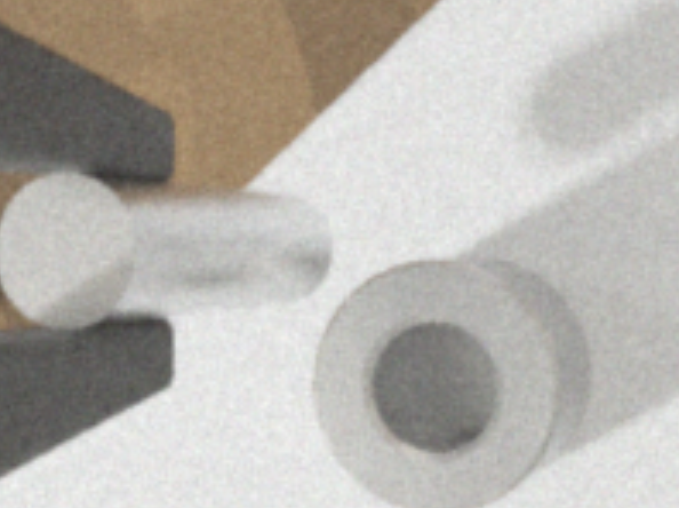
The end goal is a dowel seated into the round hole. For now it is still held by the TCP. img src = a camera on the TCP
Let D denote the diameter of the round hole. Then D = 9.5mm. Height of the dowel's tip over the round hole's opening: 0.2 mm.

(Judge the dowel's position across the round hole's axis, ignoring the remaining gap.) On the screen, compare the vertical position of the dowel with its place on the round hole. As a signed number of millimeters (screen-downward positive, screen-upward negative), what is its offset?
-11.5 mm
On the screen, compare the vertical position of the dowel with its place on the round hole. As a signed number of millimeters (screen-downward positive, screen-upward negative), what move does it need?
+11.5 mm
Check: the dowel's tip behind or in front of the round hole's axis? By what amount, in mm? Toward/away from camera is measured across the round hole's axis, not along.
9.9 mm behind
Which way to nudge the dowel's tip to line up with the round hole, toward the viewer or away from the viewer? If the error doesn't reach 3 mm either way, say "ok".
toward
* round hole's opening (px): [432, 387]
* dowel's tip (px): [280, 249]
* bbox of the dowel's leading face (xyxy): [228, 193, 333, 304]
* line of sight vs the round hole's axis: 16 deg
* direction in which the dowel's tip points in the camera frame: [0.26, 0.00, 0.96]
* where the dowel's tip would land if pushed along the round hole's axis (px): [281, 249]
